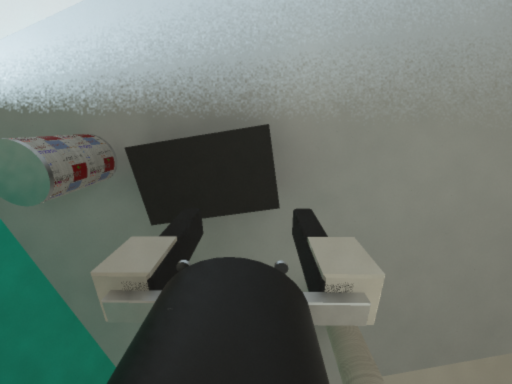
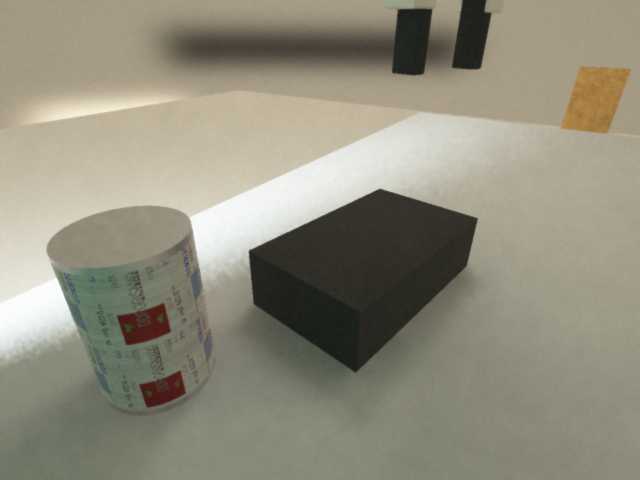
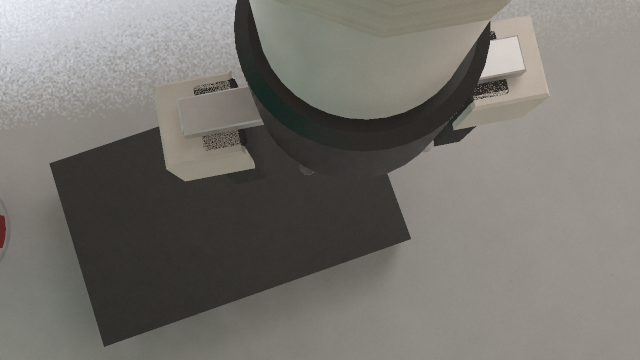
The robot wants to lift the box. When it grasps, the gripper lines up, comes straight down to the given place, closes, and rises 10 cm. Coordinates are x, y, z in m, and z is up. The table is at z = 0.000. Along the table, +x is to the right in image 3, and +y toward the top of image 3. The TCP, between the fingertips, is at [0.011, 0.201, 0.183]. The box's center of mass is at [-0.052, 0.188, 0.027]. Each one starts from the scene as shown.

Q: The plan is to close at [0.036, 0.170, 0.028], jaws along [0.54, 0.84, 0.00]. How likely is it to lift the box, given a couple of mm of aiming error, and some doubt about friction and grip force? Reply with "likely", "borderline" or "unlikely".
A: unlikely

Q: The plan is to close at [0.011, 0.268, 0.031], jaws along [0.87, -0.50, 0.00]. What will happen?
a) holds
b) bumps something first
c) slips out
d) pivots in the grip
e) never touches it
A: c

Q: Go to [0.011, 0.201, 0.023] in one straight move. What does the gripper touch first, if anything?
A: The box

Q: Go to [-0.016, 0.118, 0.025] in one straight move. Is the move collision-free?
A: No

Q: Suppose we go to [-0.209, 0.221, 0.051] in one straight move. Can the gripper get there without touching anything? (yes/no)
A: no
